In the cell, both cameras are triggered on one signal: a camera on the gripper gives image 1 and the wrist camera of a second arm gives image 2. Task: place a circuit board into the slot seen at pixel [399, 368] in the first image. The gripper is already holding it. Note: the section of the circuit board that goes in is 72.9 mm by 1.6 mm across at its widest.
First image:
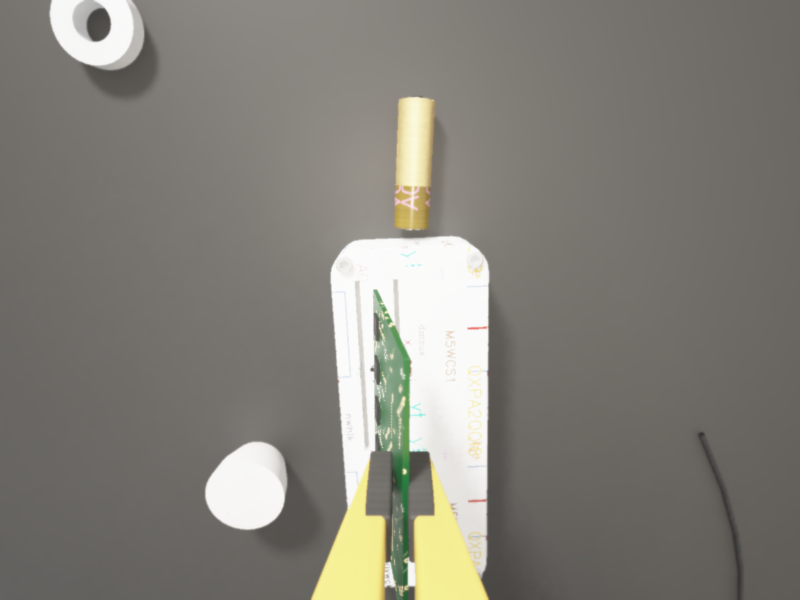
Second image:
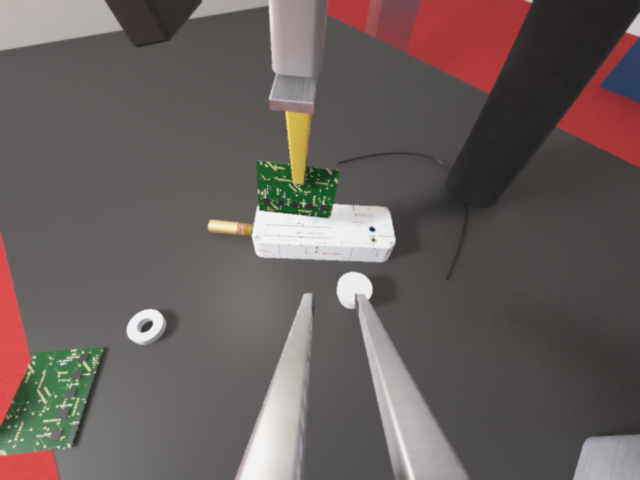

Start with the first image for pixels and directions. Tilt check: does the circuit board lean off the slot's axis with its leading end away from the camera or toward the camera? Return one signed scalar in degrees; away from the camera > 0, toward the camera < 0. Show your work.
If it were straight, the circuit board would be seen about 25° from end-on
It's seen about 28° from end-on
Its back end leans 28 - 25 = 3° away from the camera, so its leading end points toward the camera
Answer: -3
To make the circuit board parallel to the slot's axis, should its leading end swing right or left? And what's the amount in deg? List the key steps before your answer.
Leading end at x=376, y=391
50 mm back along its center line: x=401, y=485
If it were straight, that would be at x=370, y=479
The difference has a component of 30.6 px right
At about 4.11 px/mm, that's 30.6 / 4.11 = 7.4 mm
Its back end leans asin(7.4 / 50) = 9° that way, so its leading end points left
Answer: Right, 9°
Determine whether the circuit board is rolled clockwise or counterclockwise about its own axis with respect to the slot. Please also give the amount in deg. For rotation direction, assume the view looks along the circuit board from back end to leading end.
Clockwise, 2°
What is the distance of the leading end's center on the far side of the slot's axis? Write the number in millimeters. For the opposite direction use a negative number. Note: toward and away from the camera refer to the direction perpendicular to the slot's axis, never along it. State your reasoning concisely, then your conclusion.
The first image: leading end at x=376, y=391, slot at x=399, y=368
The second image: leading end at x=295, y=214, slot at x=298, y=226
Let g be the gap along the axis, d the offset away from the first image's camera, and s the offset to the right in the first image
s ≈ -8.5 mm
In the first image it looks 7.5 mm out along the axis: 0.38 g + 0.93 d + 0.05 s = 7.5
In the second image it looks 11.6 mm out along the axis: 0.63 g - 0.07 d + 0.78 s = 11.6
Solving: g = 28.6 mm, d = -3.2 mm
Answer: -3.2
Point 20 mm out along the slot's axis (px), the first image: x=400, y=389
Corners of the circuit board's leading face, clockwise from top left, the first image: x=372, y=293, x=377, y=293, x=379, y=477, x=374, y=478
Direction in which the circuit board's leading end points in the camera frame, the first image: [-0.17, -0.28, 0.94]
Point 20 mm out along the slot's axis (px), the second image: x=298, y=214
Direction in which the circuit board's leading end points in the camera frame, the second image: [-0.12, 0.70, 0.71]
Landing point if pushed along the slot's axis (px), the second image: x=295, y=231
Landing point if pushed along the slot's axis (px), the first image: x=378, y=361
